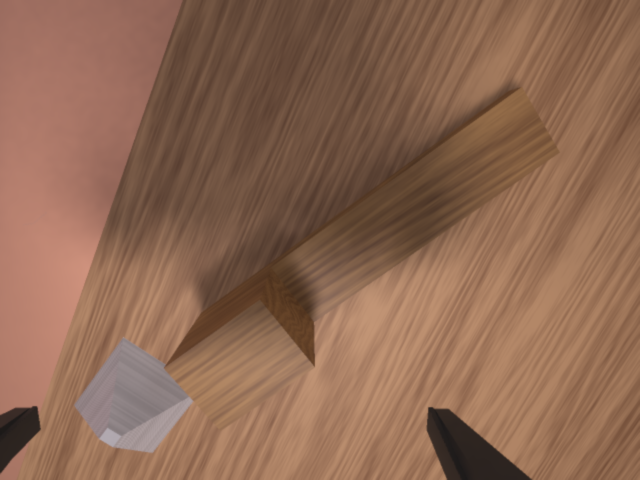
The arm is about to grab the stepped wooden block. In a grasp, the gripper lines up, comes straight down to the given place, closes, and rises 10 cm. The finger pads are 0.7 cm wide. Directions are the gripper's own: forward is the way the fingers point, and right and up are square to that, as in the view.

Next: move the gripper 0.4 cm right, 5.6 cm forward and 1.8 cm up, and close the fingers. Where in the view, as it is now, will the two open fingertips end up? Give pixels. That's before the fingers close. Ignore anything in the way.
(135, 286) and (400, 288)

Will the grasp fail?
Yes

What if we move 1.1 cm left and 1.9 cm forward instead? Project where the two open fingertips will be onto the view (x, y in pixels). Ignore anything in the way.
(44, 378) and (377, 379)

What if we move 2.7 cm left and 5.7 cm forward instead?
(64, 327) and (323, 329)

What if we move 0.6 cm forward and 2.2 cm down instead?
(62, 469) and (416, 469)

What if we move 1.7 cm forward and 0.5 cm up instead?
(74, 366) and (413, 367)

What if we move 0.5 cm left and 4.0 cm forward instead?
(96, 347) and (382, 348)

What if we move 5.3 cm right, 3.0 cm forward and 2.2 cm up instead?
(250, 302) and (561, 305)
